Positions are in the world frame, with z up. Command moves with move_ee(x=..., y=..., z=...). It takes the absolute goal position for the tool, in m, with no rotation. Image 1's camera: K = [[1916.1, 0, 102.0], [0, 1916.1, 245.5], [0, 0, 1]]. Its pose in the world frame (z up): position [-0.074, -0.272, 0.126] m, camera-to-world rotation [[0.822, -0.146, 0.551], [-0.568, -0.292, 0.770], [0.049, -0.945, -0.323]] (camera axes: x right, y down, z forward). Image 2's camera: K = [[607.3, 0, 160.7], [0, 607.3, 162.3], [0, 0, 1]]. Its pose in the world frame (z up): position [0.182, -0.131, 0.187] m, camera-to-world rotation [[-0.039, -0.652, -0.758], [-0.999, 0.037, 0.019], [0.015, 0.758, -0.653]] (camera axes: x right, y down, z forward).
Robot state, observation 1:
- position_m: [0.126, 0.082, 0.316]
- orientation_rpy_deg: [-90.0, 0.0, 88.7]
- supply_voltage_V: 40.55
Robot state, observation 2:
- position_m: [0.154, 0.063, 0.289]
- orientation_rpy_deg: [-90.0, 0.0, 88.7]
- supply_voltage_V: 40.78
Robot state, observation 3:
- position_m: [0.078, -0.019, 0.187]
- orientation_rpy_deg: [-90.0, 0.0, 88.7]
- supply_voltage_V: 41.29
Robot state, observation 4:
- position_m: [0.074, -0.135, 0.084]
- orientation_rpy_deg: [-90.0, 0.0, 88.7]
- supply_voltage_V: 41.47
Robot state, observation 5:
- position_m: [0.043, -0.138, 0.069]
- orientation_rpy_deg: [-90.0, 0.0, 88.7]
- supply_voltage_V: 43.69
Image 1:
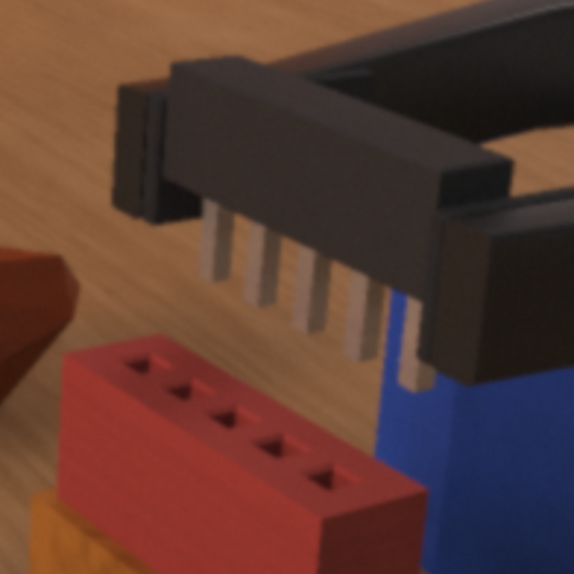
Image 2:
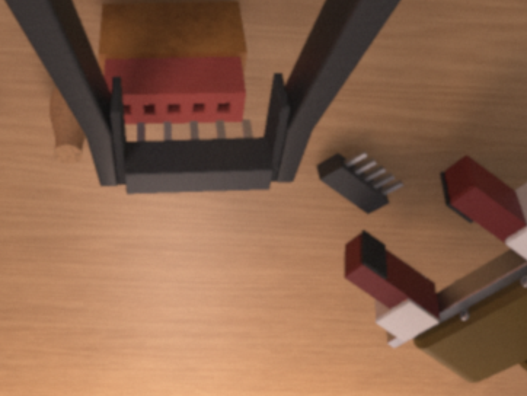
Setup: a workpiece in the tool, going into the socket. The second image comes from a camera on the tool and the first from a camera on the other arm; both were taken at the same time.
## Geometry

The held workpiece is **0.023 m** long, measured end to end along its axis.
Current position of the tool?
[0.043, -0.138, 0.069]
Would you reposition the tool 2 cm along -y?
move_ee(x=0.043, y=-0.158, z=0.069)
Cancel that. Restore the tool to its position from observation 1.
move_ee(x=0.126, y=0.082, z=0.316)
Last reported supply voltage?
43.69 V
